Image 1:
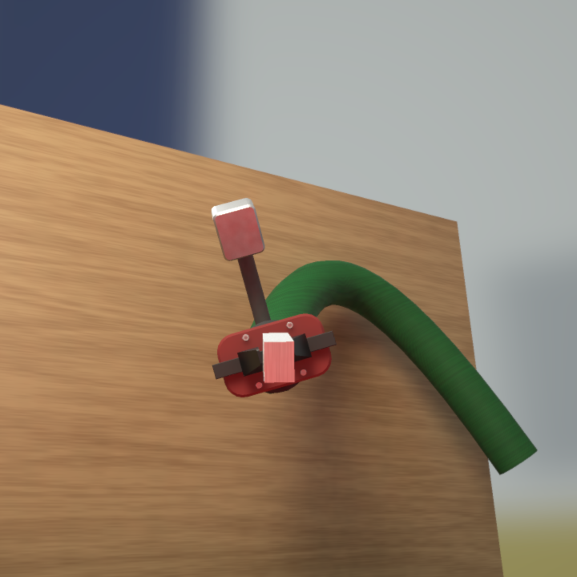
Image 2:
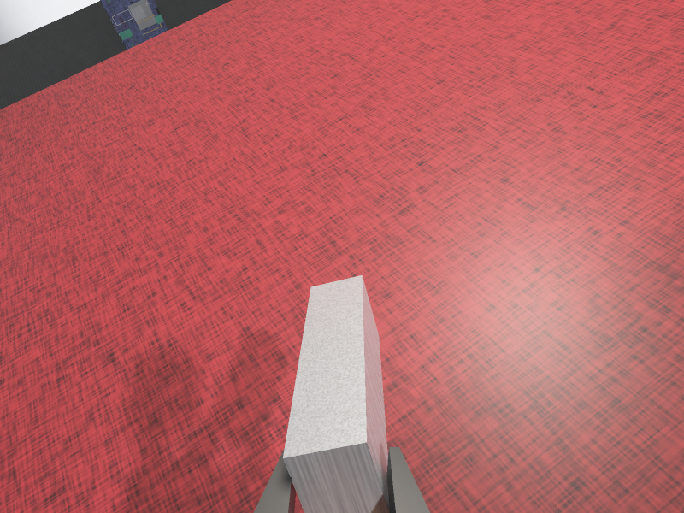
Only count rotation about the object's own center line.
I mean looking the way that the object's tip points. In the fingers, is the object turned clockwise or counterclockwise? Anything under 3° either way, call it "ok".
Counterclockwise
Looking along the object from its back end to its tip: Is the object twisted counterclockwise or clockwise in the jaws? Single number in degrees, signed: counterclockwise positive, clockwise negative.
15.0
